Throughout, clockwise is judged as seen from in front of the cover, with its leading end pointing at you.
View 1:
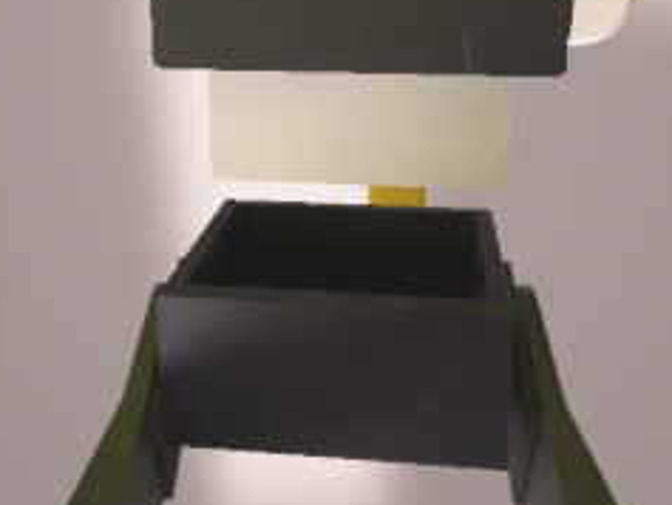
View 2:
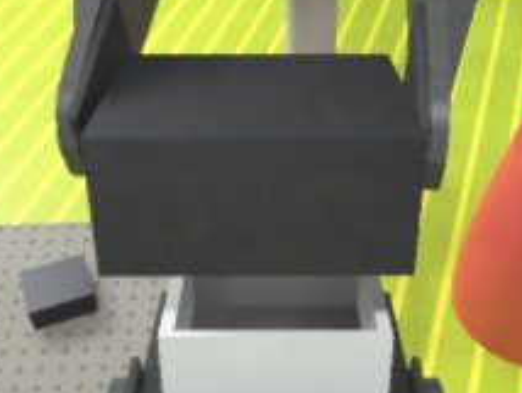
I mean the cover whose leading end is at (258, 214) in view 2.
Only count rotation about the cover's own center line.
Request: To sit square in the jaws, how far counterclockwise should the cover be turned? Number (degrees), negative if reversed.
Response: 5.5
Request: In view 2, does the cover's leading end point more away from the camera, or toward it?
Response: Away
